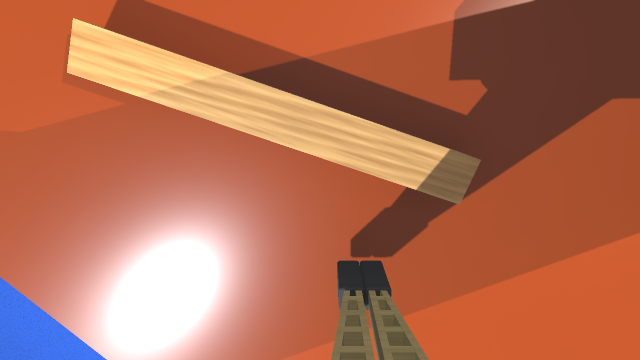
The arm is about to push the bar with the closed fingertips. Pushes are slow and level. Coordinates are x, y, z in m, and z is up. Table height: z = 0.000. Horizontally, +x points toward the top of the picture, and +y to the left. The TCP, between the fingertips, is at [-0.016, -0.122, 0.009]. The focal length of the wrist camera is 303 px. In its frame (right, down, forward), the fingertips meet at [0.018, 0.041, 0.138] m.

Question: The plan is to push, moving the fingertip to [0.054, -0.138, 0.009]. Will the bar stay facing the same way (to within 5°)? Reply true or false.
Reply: false

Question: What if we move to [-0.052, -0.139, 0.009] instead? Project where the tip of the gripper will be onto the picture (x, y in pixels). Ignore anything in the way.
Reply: [392, 337]

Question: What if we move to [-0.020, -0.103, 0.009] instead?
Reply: [317, 277]

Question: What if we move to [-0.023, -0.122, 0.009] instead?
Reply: [358, 284]

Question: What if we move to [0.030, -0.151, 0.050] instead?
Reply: [482, 206]

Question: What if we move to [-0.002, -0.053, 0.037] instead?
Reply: [176, 276]
